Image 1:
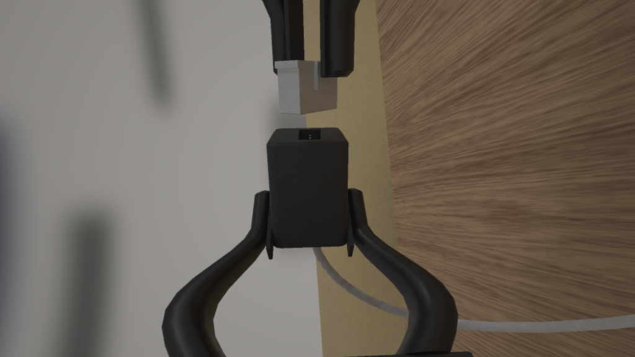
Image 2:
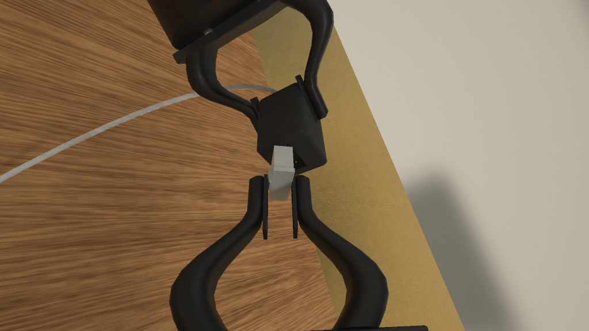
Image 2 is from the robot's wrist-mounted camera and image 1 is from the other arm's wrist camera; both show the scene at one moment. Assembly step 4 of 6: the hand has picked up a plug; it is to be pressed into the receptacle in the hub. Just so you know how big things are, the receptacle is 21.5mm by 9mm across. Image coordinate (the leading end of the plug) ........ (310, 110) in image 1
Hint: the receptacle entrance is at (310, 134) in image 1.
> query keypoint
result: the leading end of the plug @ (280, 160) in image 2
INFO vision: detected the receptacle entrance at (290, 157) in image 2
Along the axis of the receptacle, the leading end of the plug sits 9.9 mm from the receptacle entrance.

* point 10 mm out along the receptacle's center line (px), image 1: (309, 107)
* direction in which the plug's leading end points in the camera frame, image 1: [0.01, 0.95, 0.32]
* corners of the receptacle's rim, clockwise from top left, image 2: (273, 149), (288, 142), (307, 165), (293, 171)
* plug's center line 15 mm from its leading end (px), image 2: (281, 185)
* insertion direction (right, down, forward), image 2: [-0.05, -0.77, 0.64]
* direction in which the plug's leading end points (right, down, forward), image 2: [-0.05, -0.77, 0.64]
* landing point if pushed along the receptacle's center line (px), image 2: (280, 145)
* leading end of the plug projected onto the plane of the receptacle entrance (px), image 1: (310, 139)

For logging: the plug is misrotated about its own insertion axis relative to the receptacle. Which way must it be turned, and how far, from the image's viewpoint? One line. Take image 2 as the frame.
counterclockwise 38 degrees

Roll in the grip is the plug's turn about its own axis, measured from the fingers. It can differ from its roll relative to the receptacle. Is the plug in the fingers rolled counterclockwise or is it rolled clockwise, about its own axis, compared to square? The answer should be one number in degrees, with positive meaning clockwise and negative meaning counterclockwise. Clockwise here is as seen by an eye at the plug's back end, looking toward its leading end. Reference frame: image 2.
7

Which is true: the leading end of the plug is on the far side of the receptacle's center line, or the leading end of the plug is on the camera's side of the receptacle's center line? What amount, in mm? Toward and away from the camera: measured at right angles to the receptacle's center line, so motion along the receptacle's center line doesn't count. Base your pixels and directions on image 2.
camera's side, 9.6 mm

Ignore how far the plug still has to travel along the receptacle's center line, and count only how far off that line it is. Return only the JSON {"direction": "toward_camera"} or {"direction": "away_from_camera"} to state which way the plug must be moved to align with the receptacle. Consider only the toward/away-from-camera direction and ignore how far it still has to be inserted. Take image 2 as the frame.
{"direction": "away_from_camera"}

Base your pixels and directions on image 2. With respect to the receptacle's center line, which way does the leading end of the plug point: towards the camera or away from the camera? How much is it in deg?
0°

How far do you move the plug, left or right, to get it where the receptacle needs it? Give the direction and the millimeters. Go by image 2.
5.3 mm right

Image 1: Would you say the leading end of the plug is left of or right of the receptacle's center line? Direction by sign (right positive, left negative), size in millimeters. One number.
0.2

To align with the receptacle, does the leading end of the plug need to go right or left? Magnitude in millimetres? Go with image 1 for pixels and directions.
left, 0.2 mm
